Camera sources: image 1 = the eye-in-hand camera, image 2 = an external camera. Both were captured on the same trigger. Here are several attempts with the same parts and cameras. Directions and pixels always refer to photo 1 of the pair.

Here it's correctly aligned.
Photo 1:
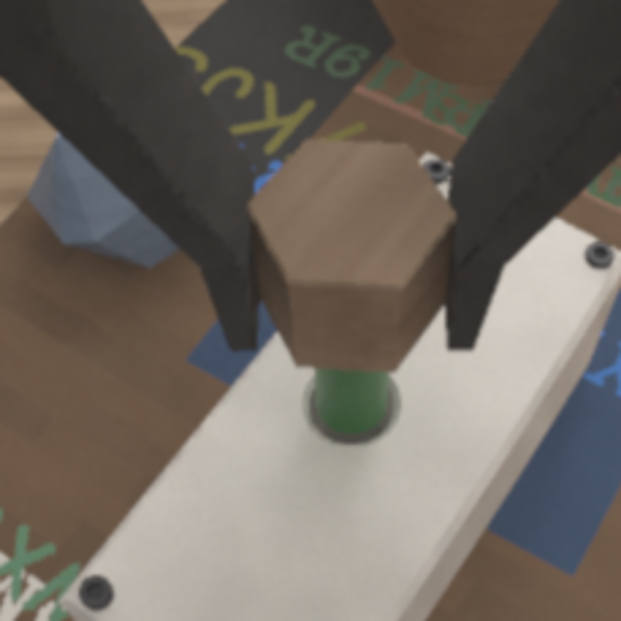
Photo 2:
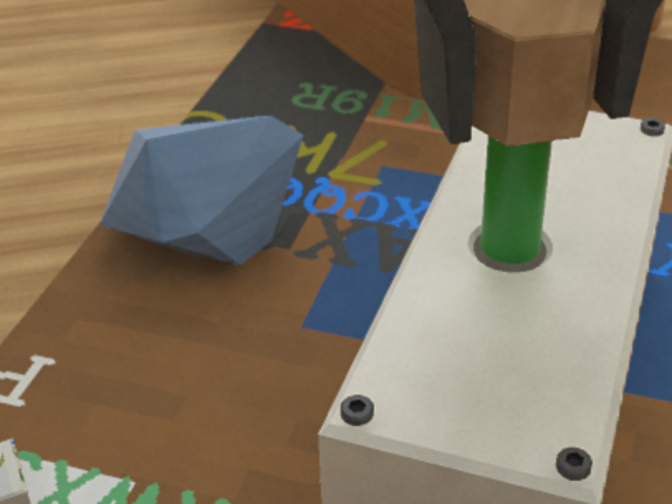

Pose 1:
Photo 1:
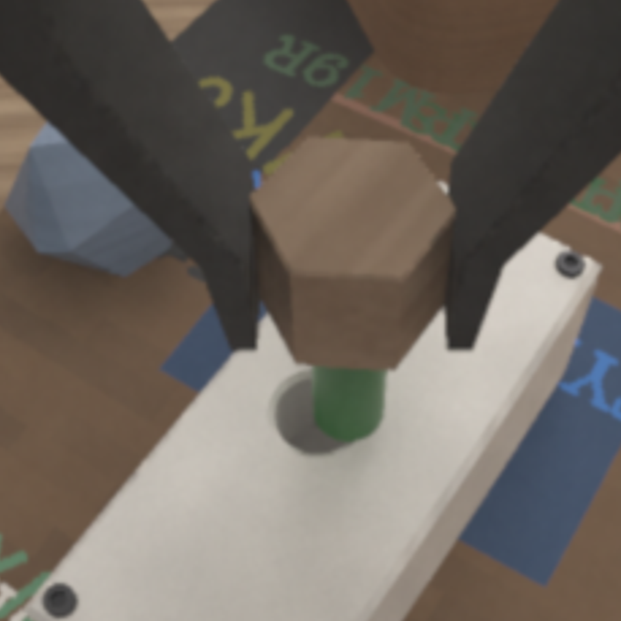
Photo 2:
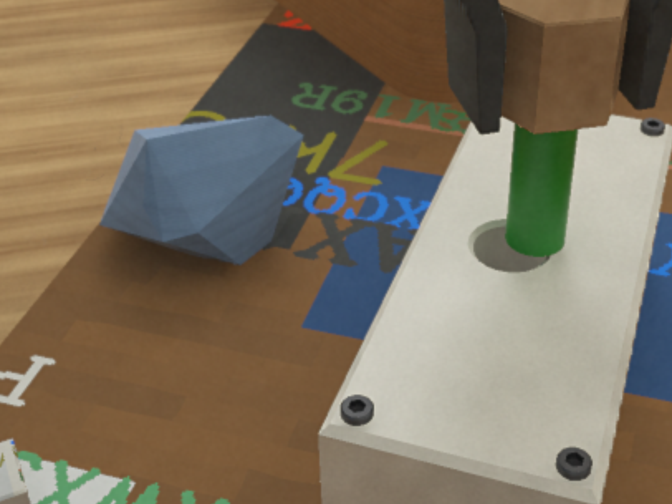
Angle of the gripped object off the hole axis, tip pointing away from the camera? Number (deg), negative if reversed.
-2

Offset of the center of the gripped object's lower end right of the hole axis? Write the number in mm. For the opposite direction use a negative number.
6

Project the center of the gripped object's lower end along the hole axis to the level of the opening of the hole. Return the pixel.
(348, 411)

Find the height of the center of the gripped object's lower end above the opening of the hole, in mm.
0 mm

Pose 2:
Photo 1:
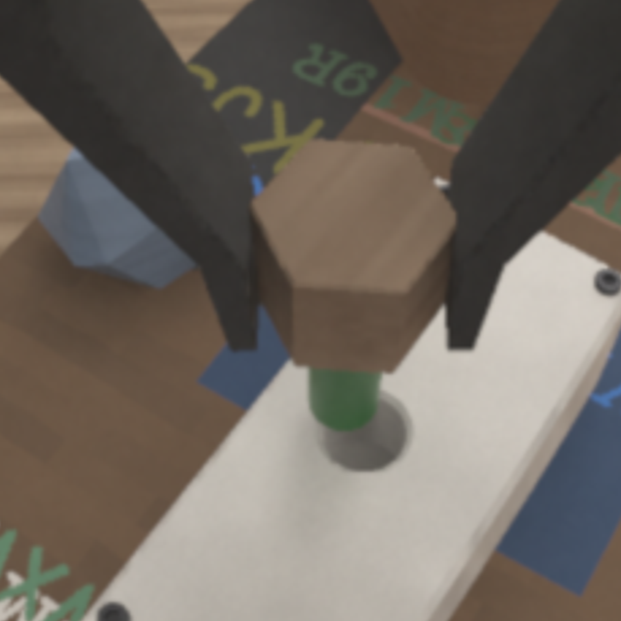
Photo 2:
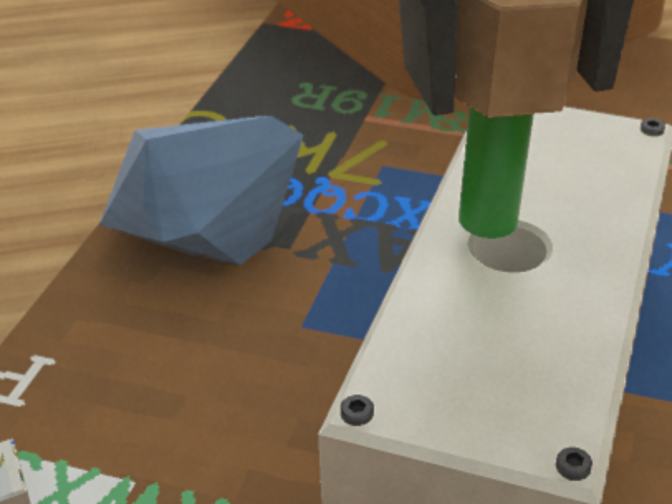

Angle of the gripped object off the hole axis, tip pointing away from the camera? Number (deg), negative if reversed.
1

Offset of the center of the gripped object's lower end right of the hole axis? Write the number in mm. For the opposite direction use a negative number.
-4

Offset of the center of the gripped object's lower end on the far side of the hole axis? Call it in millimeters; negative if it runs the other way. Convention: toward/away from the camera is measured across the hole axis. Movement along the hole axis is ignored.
4

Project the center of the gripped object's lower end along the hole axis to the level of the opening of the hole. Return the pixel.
(343, 410)

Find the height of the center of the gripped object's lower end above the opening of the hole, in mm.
5 mm

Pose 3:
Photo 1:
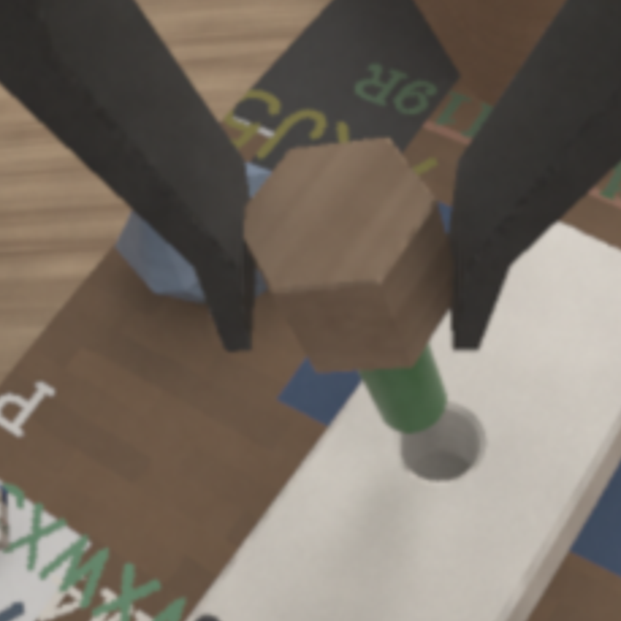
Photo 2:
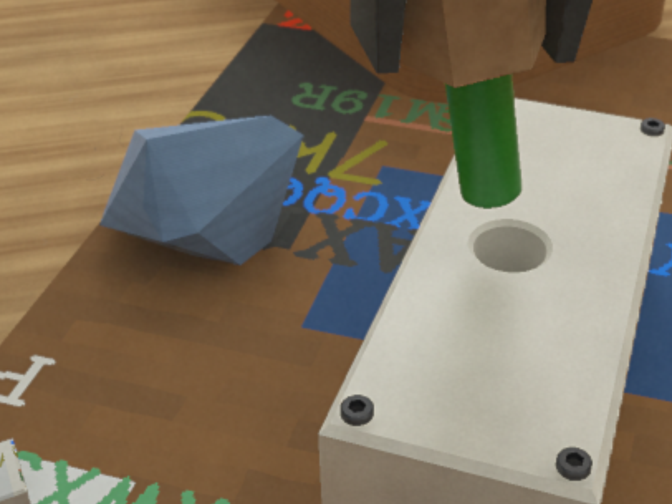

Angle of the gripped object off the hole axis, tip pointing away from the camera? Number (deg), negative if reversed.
0

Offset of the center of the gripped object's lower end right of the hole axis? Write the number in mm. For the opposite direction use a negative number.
-5

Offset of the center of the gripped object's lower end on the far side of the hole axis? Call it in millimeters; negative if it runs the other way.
1

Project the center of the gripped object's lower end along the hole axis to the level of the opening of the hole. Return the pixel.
(414, 436)

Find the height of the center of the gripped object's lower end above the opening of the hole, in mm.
15 mm
